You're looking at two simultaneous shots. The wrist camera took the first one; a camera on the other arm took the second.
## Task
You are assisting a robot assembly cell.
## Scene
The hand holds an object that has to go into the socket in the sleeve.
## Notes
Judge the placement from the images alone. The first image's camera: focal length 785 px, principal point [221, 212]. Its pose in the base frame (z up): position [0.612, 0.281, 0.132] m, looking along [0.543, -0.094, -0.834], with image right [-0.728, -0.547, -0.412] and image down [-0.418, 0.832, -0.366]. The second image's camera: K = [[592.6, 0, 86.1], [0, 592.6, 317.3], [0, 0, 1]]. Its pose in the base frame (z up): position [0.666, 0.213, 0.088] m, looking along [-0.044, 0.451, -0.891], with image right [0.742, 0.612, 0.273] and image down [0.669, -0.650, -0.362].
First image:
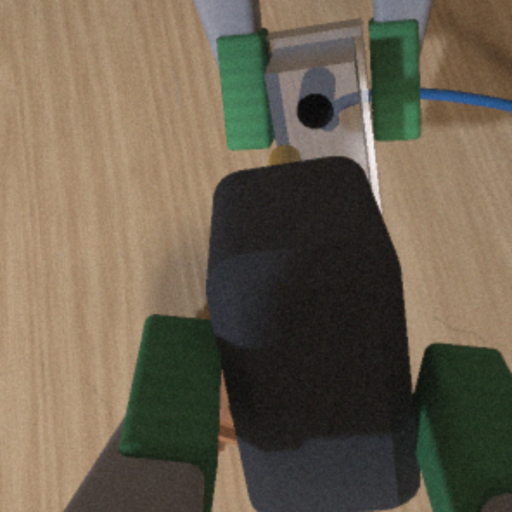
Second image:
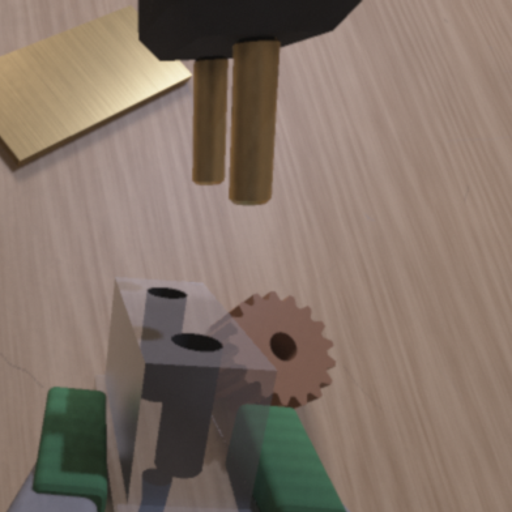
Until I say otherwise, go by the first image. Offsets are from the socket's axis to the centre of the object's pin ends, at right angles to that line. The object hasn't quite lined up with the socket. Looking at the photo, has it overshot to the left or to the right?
It has overshot to the left.
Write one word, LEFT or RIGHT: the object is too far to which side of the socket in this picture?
LEFT
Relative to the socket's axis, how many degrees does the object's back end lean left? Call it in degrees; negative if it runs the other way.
-7
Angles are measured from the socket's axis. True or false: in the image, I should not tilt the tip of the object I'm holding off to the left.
True
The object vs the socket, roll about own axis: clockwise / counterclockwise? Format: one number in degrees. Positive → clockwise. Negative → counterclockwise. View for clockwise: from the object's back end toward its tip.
+1
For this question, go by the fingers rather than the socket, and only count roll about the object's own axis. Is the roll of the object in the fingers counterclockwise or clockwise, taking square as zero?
Counterclockwise
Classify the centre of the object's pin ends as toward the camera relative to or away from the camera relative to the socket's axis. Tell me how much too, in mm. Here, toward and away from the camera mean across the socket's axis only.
2.1 mm away
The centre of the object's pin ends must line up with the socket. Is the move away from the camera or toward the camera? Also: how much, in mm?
2.1 mm toward
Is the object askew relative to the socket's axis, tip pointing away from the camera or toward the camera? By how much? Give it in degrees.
1° away
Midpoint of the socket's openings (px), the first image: [323, 168]
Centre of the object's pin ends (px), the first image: [294, 220]
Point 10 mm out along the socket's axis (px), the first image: [321, 194]
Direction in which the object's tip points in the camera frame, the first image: [0.02, -0.41, 0.91]
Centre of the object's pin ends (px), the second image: [226, 192]
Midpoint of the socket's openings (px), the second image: [180, 314]
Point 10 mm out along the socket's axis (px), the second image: [191, 236]
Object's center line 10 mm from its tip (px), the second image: [229, 104]
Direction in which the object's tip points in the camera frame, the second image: [0.04, 0.95, 0.32]
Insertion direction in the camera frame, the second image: [-0.08, 0.94, 0.32]
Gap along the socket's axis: 15.4 mm
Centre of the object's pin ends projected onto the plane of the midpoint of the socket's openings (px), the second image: [207, 313]
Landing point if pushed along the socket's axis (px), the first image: [300, 178]
